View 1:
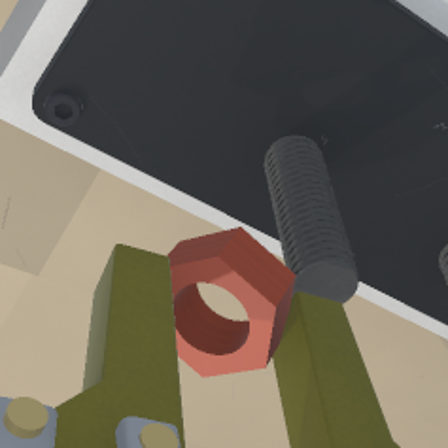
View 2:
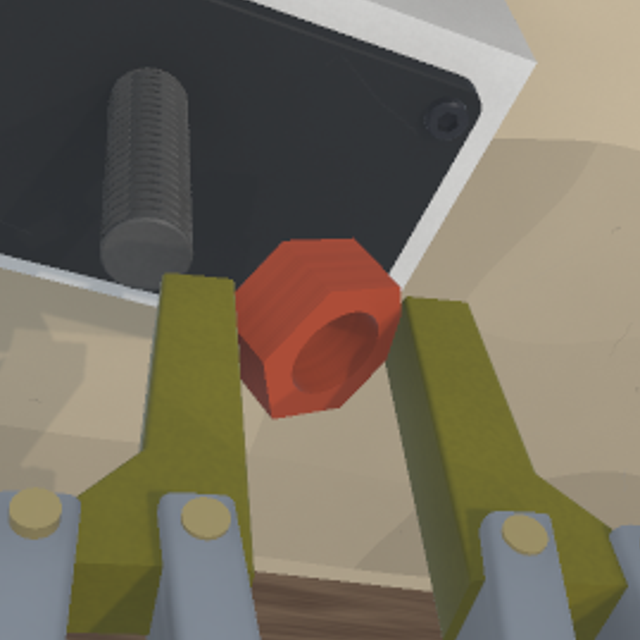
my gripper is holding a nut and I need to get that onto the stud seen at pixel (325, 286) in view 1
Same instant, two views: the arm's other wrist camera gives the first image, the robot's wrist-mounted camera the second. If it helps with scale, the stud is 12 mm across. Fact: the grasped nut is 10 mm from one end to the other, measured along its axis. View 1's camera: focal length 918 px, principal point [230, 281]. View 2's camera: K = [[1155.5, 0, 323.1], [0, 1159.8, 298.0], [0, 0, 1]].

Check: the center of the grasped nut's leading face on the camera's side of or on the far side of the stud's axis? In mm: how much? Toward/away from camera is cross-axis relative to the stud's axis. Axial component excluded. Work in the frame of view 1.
camera's side, 10 mm
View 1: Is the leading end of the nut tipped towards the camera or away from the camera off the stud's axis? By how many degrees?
away, 16.8 degrees
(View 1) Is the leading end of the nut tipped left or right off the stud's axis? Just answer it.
right
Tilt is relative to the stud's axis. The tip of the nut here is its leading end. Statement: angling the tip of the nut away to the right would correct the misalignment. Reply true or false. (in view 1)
false
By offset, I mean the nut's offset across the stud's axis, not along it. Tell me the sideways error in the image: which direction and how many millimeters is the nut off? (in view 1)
Left, 15 mm
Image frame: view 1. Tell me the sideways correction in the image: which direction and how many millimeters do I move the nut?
Right, 15 mm
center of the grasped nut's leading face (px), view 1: [233, 286]
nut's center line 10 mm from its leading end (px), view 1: [210, 319]
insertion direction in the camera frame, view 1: [-0.10, -0.67, 0.74]
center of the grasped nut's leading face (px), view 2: [289, 301]
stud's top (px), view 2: [146, 256]
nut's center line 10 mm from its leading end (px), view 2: [334, 352]
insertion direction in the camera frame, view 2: [-0.11, -0.64, 0.76]
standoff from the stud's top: 6 mm
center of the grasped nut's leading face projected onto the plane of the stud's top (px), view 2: [285, 270]
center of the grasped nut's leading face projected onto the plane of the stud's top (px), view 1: [229, 261]
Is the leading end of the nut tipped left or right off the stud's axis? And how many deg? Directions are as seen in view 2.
left, 27.5 degrees
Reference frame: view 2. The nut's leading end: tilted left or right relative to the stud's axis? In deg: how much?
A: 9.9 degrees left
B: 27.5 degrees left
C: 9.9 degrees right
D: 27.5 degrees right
B
